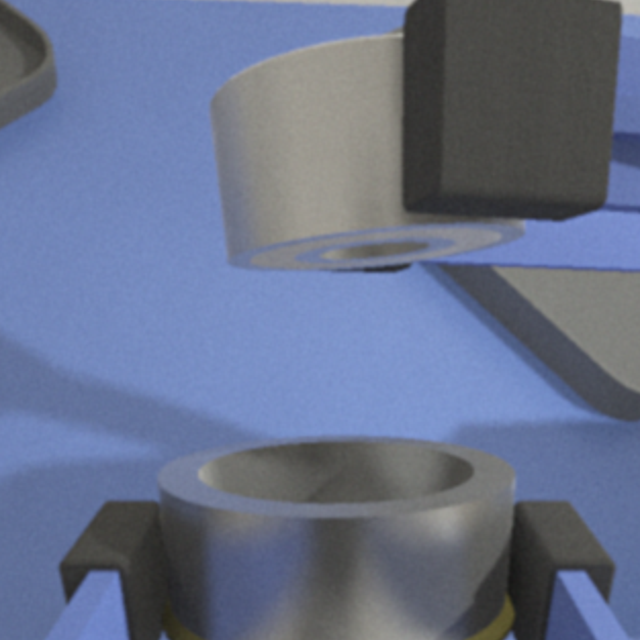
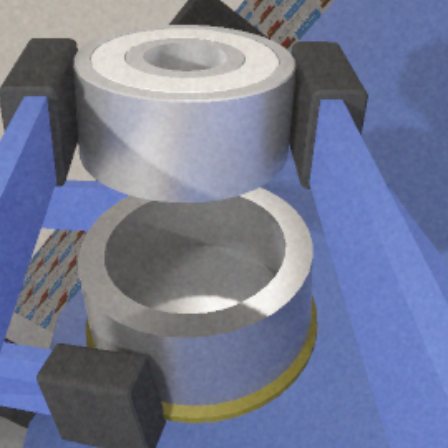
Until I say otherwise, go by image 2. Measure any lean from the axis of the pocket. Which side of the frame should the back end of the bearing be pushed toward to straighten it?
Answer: Left

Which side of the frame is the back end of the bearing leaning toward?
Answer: Right

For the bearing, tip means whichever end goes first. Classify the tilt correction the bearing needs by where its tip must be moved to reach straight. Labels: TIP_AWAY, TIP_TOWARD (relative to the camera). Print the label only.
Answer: TIP_AWAY

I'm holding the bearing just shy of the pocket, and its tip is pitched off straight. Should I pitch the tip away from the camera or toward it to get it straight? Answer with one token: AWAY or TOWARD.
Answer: AWAY

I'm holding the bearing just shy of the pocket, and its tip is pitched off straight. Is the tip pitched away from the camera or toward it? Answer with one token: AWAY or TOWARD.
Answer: TOWARD

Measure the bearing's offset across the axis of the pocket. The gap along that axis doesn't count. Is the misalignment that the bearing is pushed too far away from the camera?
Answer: No

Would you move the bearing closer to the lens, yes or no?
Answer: No

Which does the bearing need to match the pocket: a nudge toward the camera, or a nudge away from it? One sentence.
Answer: It needs a nudge away from the camera.
